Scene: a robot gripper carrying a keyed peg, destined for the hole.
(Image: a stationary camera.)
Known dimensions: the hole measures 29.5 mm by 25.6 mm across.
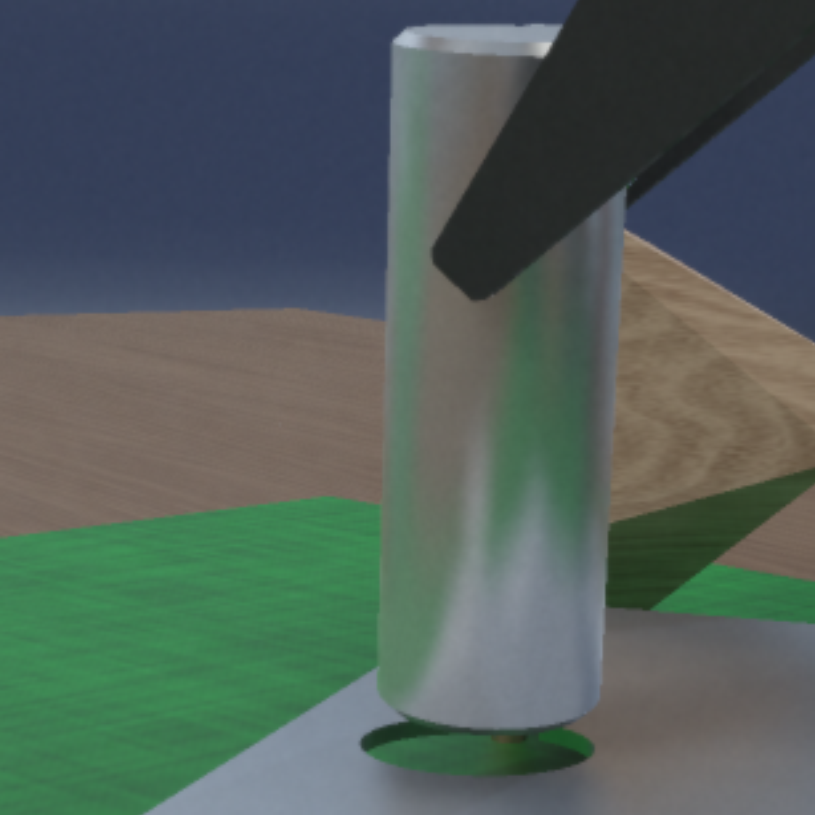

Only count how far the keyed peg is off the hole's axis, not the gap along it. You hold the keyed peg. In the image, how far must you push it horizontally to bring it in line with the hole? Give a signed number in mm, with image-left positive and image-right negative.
+1 mm

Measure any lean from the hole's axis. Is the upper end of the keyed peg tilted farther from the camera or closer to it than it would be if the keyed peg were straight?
closer

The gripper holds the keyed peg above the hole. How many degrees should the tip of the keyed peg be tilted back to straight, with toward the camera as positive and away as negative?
+6.3°

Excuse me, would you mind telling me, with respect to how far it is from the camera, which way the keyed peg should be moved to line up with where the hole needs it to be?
Nearer the camera

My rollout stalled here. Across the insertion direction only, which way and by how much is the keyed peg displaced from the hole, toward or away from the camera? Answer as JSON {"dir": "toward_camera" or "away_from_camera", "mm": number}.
{"dir": "away_from_camera", "mm": 5}
